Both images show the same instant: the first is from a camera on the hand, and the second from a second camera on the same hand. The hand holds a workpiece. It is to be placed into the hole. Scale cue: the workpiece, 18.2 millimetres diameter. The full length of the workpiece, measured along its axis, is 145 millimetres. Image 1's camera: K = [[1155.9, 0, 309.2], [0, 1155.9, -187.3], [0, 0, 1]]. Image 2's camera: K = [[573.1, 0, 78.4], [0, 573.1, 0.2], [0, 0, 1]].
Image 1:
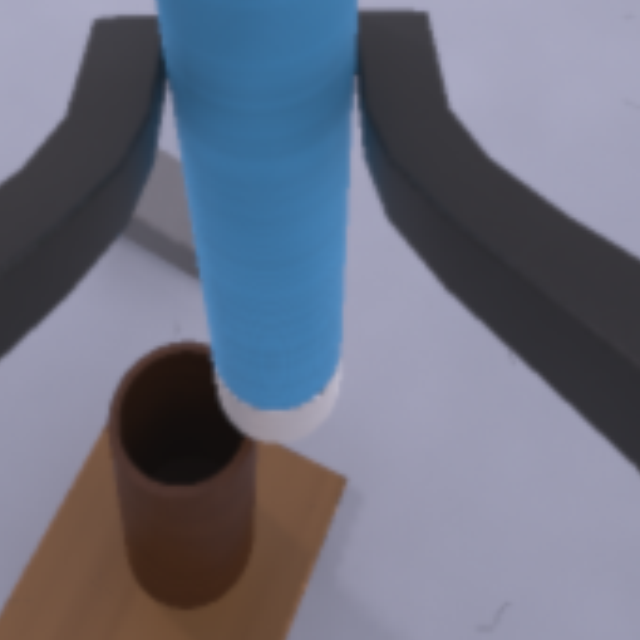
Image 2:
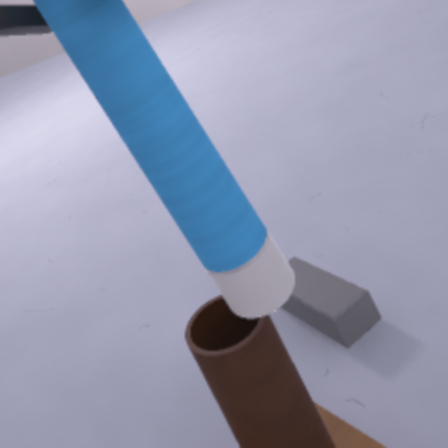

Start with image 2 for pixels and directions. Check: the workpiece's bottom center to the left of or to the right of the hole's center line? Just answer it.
right
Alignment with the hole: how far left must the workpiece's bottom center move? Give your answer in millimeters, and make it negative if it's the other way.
+12
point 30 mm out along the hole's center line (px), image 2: (173, 221)
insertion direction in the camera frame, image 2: [0.45, 0.89, 0.03]
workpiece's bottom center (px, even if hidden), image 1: (278, 379)
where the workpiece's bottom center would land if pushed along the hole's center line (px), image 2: (276, 317)
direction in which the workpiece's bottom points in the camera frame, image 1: [0.00, 0.71, 0.71]
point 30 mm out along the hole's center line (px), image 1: (178, 319)
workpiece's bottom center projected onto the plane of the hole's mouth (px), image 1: (277, 400)
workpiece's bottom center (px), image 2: (263, 291)
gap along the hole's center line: 7 mm
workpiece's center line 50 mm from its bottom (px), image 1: (270, 228)
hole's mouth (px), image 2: (224, 321)
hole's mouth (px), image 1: (183, 415)
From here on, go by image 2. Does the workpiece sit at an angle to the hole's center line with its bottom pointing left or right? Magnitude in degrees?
right, 6°
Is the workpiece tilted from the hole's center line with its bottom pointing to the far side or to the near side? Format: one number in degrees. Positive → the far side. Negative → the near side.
+2
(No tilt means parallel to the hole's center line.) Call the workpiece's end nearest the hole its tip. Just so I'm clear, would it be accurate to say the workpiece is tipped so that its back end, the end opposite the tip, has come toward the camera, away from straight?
Yes
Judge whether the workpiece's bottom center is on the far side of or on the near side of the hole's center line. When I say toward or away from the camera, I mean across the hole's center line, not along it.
near side
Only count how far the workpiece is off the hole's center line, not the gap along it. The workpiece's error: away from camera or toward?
Toward the camera.
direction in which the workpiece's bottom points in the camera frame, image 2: [0.54, 0.84, 0.07]
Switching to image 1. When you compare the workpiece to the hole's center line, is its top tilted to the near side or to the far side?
near side
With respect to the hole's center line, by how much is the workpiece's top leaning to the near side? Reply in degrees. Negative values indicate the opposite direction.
+5
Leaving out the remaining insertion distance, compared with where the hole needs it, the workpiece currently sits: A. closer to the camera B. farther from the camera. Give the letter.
B
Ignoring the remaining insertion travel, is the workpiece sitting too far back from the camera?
Yes.
